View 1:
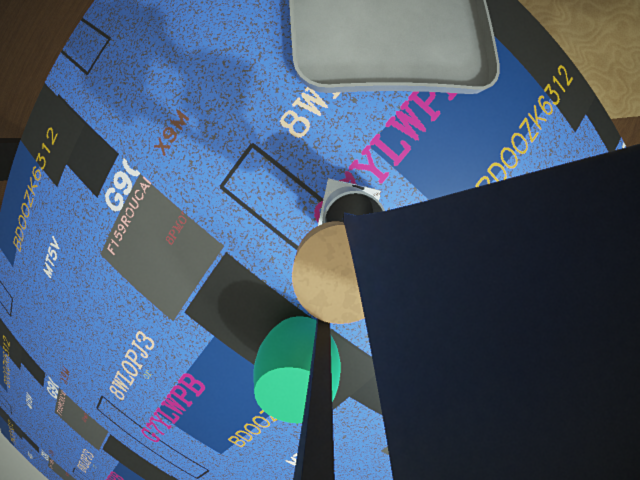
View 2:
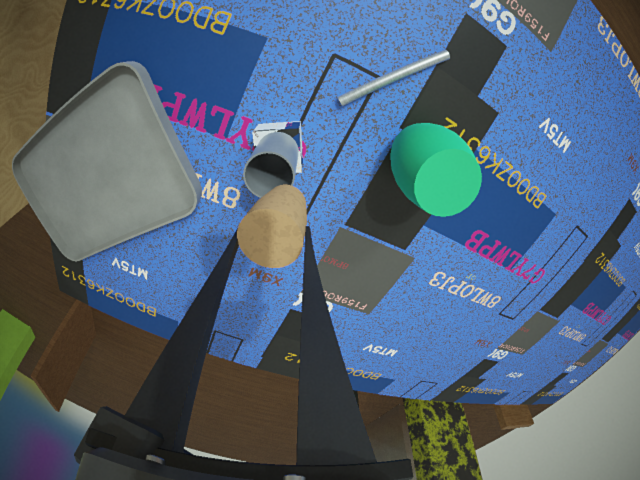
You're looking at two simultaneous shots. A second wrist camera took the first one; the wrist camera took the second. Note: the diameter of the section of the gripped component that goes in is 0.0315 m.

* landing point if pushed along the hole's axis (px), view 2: (288, 190)
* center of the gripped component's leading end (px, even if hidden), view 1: (329, 250)
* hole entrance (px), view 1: (355, 223)
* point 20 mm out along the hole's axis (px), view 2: (264, 188)
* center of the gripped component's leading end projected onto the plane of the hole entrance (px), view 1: (329, 241)
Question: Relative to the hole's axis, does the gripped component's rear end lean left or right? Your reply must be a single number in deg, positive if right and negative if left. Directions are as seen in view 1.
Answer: 6
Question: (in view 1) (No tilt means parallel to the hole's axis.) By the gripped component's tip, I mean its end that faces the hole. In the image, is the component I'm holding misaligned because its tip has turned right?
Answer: No
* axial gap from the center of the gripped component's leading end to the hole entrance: 18.7 mm
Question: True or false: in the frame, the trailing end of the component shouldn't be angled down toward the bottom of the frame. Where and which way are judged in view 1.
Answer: False
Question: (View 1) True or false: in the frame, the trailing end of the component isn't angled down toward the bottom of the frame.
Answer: True
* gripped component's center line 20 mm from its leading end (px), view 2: (279, 217)
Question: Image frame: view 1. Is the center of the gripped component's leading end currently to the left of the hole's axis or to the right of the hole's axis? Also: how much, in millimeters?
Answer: left, 13.6 mm
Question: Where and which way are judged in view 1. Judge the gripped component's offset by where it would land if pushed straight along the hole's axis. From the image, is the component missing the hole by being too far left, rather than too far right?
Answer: Yes
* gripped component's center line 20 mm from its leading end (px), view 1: (334, 259)
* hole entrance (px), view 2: (268, 176)
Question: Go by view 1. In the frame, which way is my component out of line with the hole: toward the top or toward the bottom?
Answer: bottom
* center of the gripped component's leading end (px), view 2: (286, 203)
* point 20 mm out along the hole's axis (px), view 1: (358, 231)
